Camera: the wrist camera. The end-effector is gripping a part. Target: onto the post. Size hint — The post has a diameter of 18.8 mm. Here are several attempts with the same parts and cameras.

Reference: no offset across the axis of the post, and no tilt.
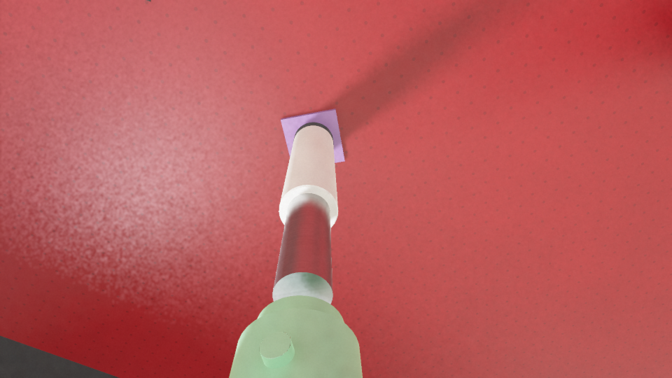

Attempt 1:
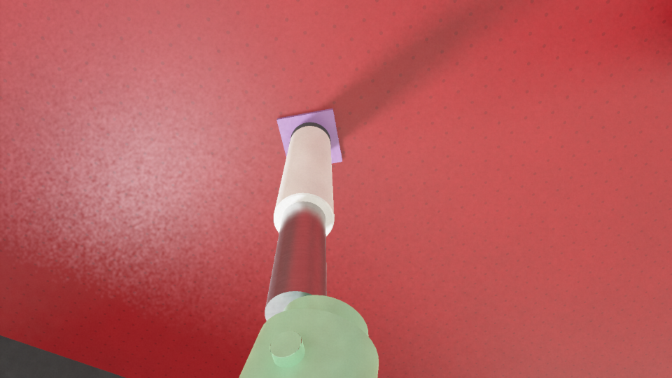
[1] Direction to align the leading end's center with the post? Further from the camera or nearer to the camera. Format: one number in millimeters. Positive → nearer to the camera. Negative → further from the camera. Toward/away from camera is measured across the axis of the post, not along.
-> -4.0

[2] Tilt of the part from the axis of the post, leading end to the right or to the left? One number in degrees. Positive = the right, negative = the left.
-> +12

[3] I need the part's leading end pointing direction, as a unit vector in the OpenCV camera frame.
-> [0.18, -0.46, 0.87]

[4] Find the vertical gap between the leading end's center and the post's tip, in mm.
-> 8.4 mm

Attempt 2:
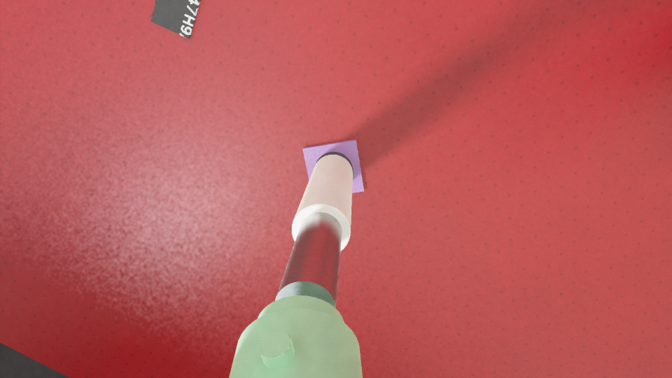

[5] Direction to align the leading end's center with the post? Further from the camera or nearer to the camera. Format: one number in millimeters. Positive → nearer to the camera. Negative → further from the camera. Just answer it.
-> -0.3

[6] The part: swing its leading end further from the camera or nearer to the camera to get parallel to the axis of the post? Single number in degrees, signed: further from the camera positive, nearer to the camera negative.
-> +6

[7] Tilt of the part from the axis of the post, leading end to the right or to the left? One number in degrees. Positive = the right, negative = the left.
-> -6

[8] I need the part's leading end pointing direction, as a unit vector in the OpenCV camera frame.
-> [-0.03, -0.44, 0.90]

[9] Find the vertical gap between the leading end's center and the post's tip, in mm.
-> 9.6 mm
